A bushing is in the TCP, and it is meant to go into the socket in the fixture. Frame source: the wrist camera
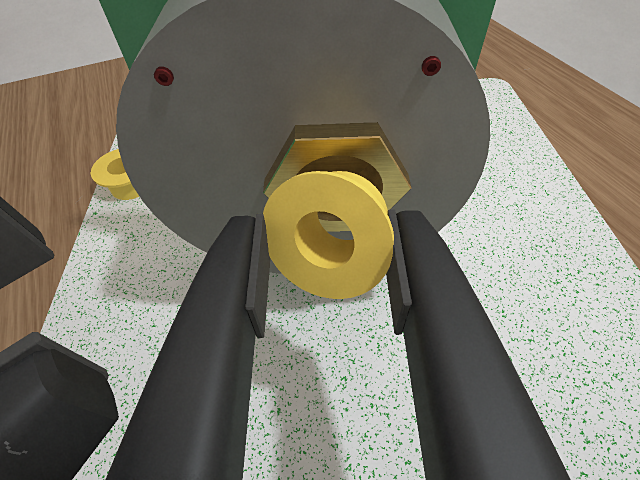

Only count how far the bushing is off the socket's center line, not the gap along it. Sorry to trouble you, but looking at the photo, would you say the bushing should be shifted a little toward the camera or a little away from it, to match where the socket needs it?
away
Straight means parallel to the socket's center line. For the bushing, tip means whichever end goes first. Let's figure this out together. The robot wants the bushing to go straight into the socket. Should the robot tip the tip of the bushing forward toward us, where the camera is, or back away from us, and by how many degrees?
Forward toward us, 26 degrees.
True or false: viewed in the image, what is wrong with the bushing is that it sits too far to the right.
True
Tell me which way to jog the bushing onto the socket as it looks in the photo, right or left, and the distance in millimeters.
Left, 1.7 millimeters
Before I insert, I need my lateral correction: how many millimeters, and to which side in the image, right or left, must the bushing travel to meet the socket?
1.7 mm, left
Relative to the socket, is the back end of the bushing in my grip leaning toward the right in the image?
No
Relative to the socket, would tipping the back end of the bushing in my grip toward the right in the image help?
Yes
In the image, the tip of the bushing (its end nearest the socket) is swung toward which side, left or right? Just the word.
right
